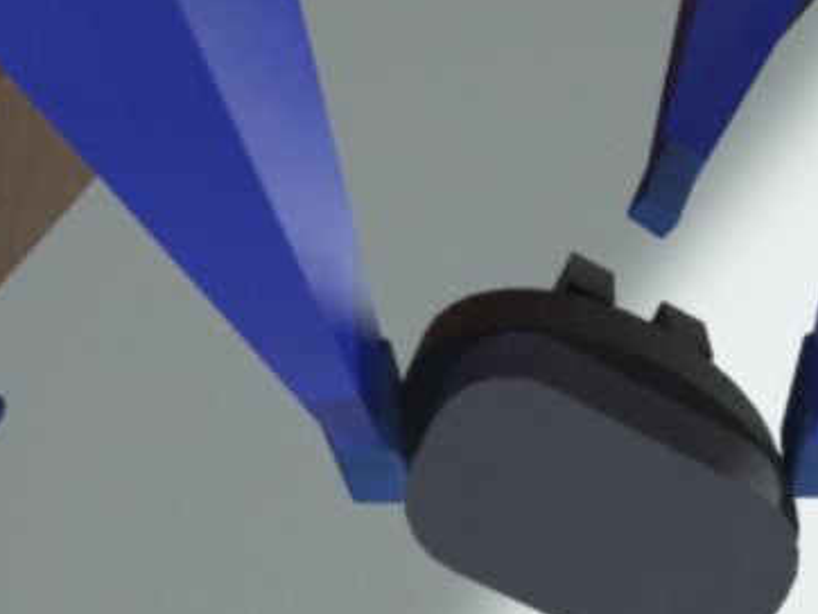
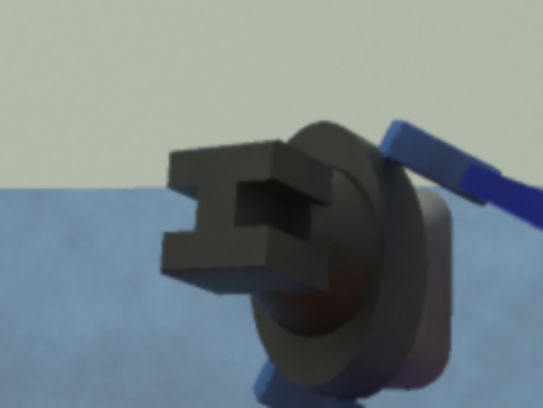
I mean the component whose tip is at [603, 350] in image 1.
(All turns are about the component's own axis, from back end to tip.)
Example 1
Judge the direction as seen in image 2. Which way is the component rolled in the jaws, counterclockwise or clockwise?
Counterclockwise
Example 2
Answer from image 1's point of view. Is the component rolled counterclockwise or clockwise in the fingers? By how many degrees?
Clockwise, 29°
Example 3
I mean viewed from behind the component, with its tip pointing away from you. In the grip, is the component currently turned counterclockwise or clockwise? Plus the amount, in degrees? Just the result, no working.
Clockwise, 29°
